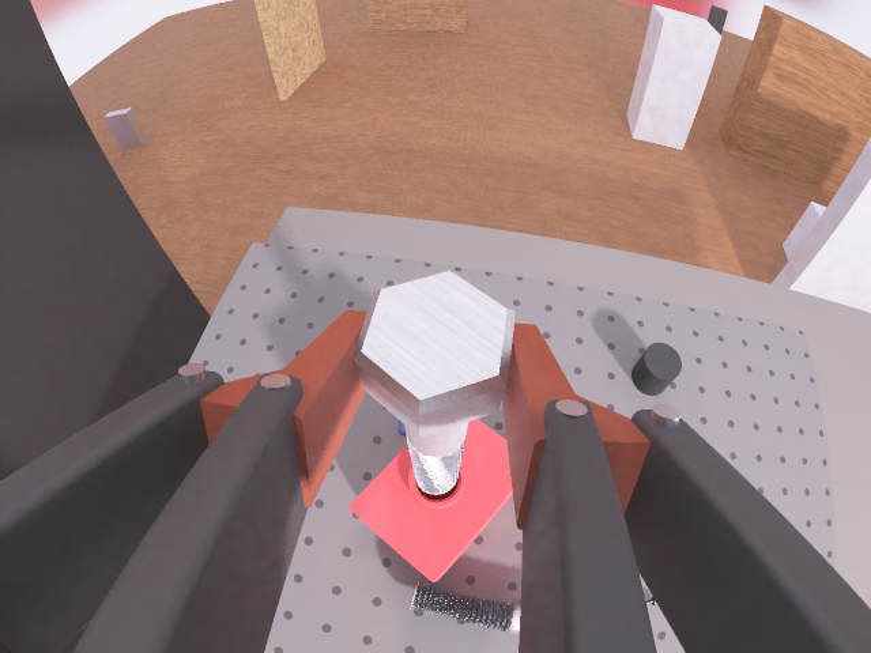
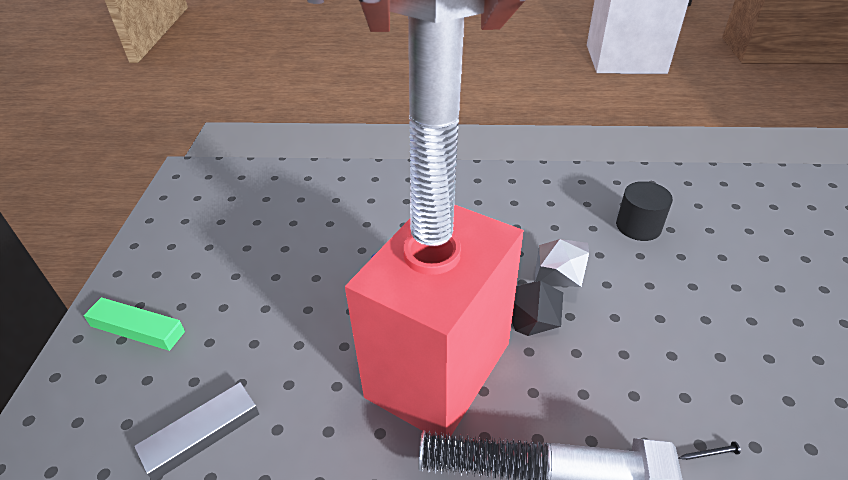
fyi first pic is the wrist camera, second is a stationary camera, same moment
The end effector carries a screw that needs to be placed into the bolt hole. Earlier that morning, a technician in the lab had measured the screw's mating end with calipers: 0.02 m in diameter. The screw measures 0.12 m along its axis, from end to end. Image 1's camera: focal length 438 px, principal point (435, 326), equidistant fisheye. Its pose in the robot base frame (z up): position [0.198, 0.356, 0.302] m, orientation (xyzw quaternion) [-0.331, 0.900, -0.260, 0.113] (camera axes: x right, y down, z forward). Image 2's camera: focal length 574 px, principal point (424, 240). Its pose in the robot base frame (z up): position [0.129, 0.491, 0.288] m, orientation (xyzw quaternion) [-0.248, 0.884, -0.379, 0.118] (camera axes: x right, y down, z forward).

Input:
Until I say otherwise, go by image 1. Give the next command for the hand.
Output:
It's lined up and straight, so slide it straight in.
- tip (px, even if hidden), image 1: (436, 474)
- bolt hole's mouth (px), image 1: (436, 478)
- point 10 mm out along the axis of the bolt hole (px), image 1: (436, 473)
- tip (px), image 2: (431, 232)
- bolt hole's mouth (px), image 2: (431, 246)
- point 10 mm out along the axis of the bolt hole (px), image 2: (431, 230)
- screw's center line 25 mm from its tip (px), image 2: (432, 189)
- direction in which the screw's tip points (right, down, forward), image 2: [-0.01, 0.73, 0.68]
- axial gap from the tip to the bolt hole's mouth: 0.009 m
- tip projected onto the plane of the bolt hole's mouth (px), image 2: (431, 246)
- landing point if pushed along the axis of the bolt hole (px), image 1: (436, 478)
